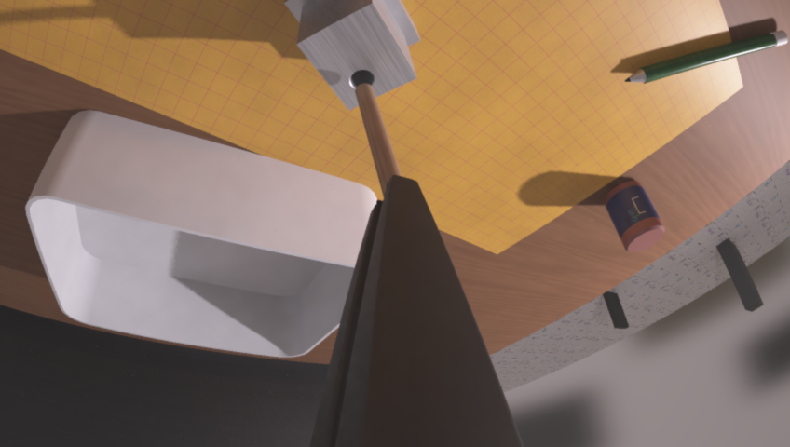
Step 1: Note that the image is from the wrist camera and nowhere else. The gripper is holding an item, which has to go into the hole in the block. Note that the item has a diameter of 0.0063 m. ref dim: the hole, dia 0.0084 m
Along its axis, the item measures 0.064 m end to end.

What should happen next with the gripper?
Tilt the item's tail end 6° to the left, pivoting on its tip. Shift the item 1 mm nearer to the camera. Then push it straight in.

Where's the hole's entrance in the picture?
(362, 80)

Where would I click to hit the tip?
(363, 90)

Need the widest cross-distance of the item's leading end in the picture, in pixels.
18 px

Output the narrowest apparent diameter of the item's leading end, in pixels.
14 px

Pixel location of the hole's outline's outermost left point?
(350, 81)

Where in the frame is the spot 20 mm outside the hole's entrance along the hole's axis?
(365, 114)

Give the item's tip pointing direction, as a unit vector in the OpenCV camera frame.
[-0.22, -0.78, 0.59]

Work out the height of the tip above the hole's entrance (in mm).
5 mm

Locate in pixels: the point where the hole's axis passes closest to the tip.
(363, 88)
